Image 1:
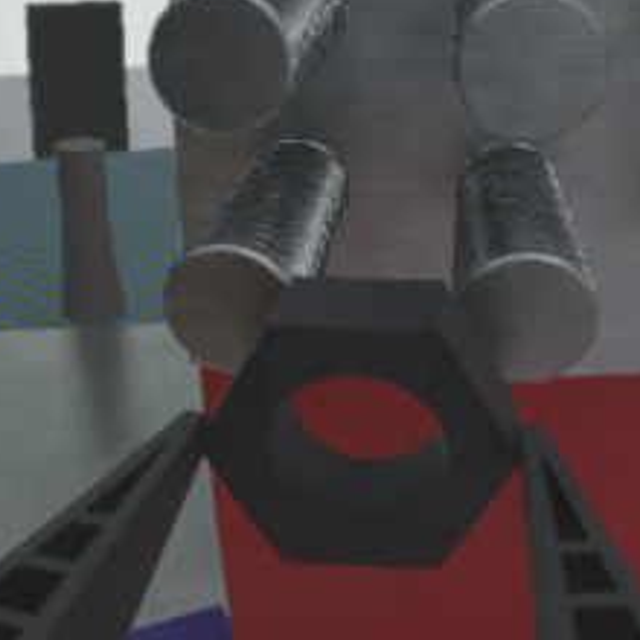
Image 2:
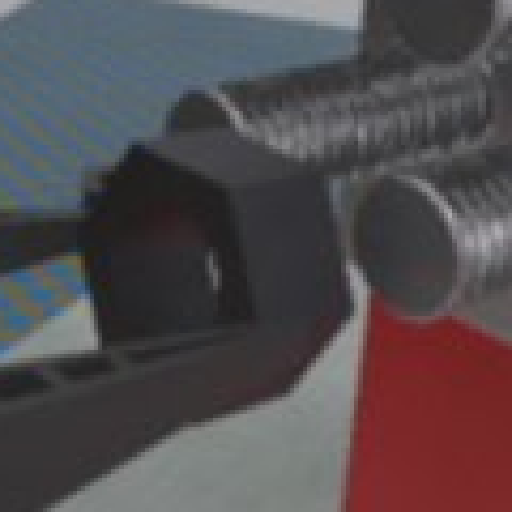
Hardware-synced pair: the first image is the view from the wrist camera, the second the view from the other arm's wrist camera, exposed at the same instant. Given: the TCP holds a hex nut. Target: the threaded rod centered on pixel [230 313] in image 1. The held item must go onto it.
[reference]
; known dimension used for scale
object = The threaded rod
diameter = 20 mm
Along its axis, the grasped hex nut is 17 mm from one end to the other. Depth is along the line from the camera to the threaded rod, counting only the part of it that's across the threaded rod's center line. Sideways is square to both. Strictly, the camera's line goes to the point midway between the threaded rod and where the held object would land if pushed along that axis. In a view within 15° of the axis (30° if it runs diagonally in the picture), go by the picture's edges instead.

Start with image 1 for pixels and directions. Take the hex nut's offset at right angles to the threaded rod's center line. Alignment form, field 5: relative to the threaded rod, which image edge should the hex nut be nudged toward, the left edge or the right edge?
Left edge
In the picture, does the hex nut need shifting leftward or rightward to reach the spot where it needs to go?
It needs shifting leftward.
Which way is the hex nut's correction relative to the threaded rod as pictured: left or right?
Left
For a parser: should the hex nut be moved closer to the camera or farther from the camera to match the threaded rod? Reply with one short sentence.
It should be moved closer to the camera.
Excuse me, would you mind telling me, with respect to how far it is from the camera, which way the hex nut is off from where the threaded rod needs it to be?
Too far from the camera
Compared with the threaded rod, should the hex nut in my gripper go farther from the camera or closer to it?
It should go closer to the camera.
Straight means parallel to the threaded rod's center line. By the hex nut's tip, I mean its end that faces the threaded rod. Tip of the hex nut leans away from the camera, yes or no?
Yes
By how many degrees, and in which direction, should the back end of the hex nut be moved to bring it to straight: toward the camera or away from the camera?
3.1°, away from the camera
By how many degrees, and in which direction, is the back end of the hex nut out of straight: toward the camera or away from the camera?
3.1°, toward the camera
